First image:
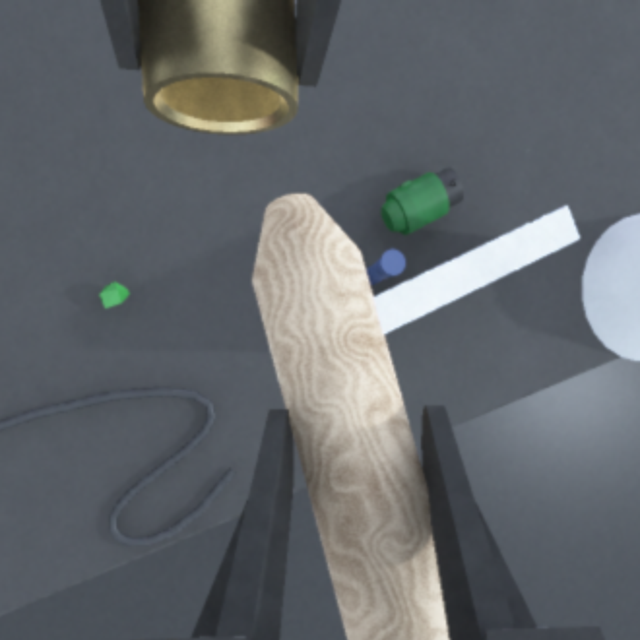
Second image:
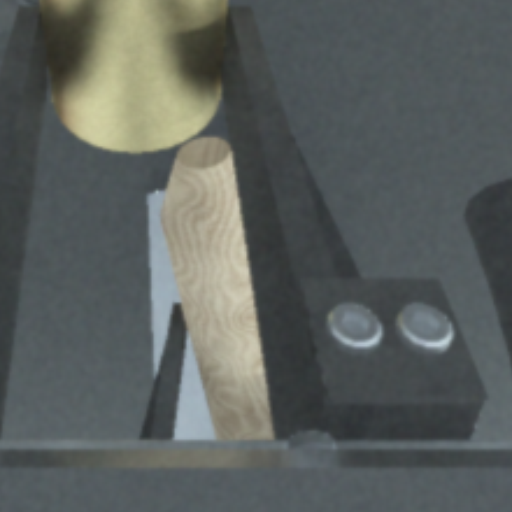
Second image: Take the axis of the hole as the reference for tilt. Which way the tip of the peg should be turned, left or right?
It should be turned to the right.
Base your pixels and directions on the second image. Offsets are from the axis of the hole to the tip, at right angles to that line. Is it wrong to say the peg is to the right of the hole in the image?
No
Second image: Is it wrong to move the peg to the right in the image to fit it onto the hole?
Yes
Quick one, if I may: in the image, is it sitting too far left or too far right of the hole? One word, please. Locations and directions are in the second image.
right
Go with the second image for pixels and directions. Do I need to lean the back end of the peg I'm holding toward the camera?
No.
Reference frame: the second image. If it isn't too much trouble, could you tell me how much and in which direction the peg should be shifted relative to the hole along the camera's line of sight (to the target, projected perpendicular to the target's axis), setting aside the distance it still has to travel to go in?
2 mm toward the camera
